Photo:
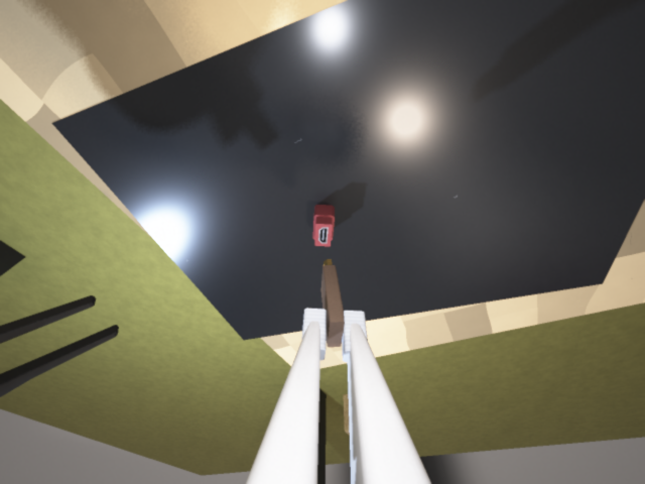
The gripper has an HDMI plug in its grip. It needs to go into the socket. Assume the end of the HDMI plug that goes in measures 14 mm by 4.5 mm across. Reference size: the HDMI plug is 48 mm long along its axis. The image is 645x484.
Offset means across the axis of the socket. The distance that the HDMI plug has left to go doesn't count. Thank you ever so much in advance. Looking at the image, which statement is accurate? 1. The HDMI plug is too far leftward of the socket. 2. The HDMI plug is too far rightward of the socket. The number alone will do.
2
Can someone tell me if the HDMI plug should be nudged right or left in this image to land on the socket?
It should be nudged left.
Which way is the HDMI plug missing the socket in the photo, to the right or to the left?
It's missing it to the right.
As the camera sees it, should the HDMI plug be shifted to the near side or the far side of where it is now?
the far side
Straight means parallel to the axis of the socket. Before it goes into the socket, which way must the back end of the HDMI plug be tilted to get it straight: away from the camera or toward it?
The back end must be tilted 5° away from the camera.
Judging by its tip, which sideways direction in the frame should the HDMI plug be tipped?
Right
